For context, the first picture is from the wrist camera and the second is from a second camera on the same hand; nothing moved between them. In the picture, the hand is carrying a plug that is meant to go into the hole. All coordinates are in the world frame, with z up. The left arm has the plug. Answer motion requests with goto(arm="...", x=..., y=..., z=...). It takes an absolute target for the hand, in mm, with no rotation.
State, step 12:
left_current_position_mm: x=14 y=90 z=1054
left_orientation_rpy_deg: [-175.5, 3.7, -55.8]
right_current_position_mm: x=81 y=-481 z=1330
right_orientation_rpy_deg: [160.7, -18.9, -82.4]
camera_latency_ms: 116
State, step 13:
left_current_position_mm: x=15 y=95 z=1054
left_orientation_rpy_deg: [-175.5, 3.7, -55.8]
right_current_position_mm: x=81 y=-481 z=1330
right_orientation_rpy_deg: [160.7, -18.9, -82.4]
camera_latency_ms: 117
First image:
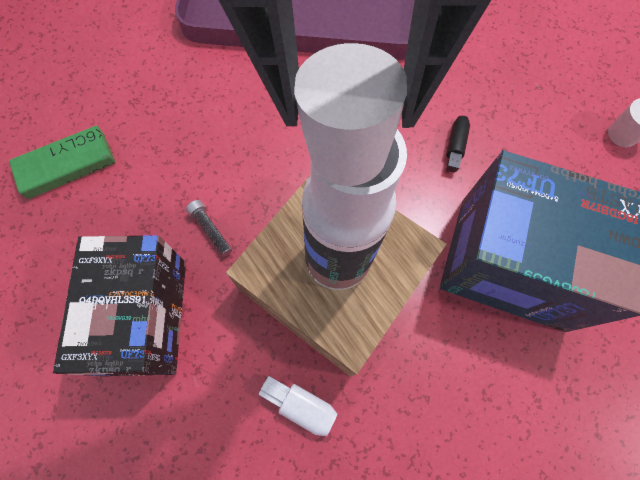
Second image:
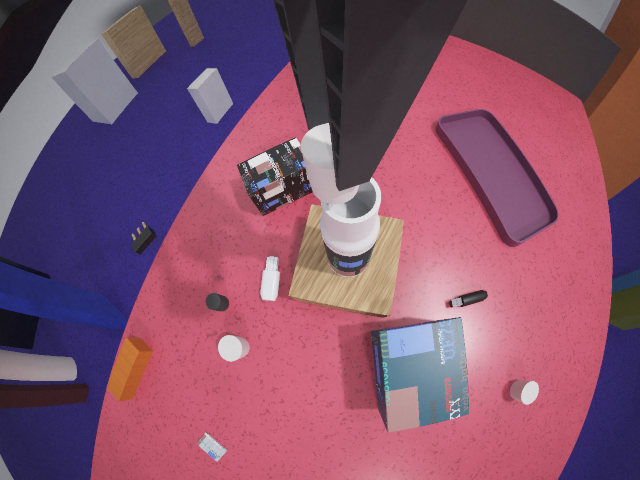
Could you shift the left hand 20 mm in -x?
goto(arm="left", x=-5, y=95, z=1054)
